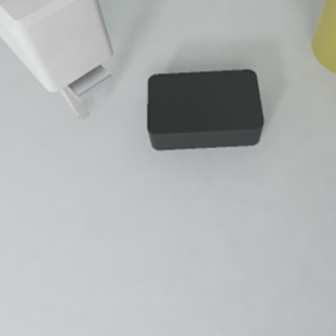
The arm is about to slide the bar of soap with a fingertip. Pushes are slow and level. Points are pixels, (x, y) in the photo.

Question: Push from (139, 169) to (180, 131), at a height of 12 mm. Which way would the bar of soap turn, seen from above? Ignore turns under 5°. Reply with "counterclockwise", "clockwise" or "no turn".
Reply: clockwise
